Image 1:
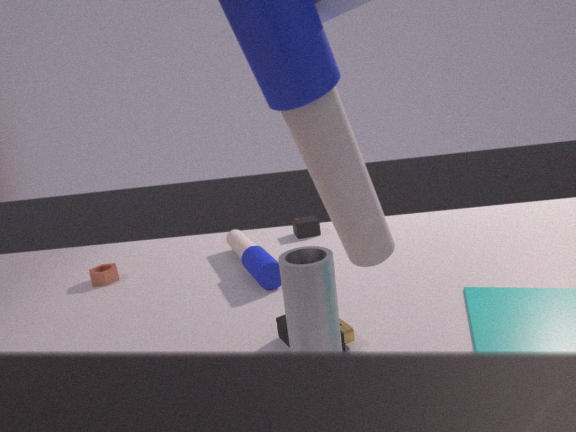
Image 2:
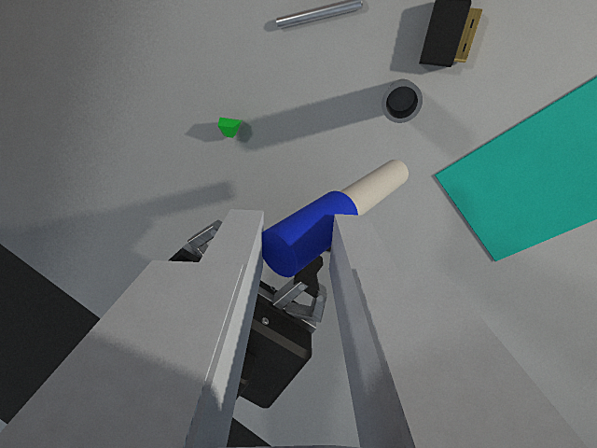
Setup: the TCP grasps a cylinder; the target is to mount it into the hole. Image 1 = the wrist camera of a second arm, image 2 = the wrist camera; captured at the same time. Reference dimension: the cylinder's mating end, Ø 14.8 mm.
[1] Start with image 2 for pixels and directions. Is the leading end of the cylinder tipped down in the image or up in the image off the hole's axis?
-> Up
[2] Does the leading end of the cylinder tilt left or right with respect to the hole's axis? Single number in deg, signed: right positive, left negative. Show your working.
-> Leading end at [396, 172]
50 mm back along its center line: [347, 206]
If it were straight, that would be at [395, 205]
The difference has a component of 48.4 px left
At about 2.37 px/mm, that's 48.4 / 2.37 = 20.4 mm
Its tail end leans asin(20.4 / 50) = 24° that way, so its leading end points right
Answer: 24
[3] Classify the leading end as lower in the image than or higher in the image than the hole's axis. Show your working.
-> Leading end at [396, 172], hole at [401, 102]
Gap along the axis ≈ 9.8 mm
Pushed straight in, it lands at [396, 167]
Its miss has a component of 64.9 px down in the image
Scale that way ≈ 1.86 px/mm
Offset = 64.9 / 1.86 = 34.9 mm
Answer: Lower
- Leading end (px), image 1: [372, 252]
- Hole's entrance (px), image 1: [305, 256]
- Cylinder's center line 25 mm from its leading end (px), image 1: [345, 189]
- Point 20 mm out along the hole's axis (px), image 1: [299, 205]
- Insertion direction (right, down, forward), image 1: [0.12, 0.95, 0.28]
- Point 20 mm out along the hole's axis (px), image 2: [402, 106]
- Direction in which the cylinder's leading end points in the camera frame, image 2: [0.65, -0.41, 0.64]
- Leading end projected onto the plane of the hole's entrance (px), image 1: [374, 281]
